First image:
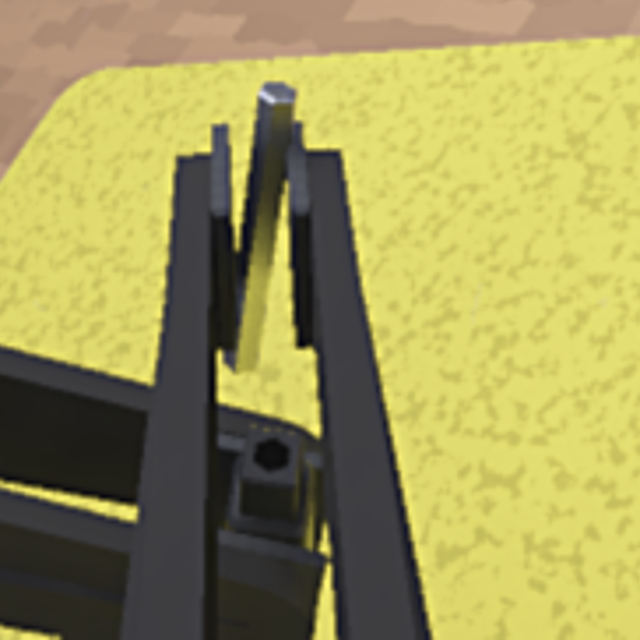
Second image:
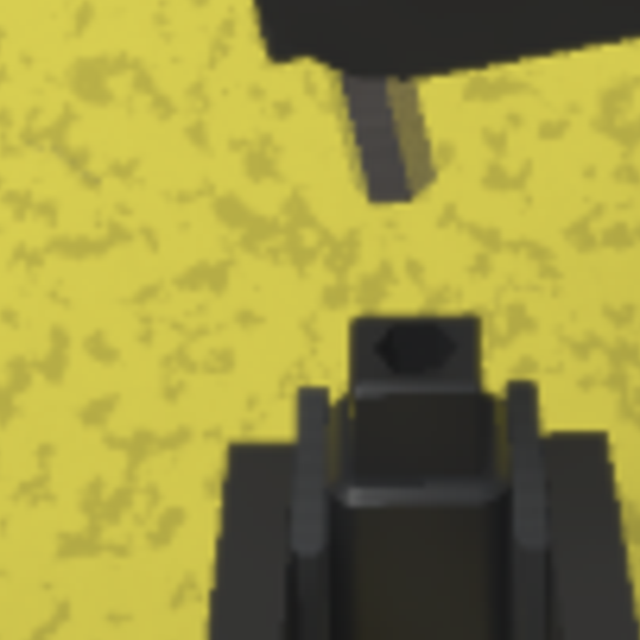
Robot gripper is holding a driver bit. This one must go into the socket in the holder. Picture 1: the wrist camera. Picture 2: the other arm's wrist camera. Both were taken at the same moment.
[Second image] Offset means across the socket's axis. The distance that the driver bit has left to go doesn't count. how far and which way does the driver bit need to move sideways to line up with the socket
0.8 mm right
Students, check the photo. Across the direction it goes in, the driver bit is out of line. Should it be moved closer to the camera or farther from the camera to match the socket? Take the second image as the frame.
Farther
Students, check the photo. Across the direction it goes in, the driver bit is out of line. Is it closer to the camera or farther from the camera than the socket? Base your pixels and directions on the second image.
Closer
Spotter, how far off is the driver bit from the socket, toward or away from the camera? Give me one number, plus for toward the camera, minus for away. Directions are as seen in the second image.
+4.0 mm
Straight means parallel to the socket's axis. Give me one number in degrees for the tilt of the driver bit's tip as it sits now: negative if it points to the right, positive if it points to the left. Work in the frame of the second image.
-10°
